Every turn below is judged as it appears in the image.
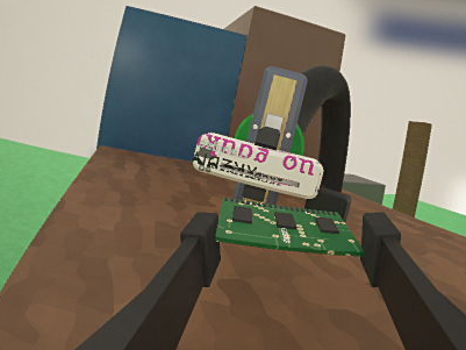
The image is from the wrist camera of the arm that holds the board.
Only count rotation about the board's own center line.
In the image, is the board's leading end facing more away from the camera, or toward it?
Away

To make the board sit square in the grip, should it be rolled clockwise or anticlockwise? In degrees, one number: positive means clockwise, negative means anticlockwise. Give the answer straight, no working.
-10.3
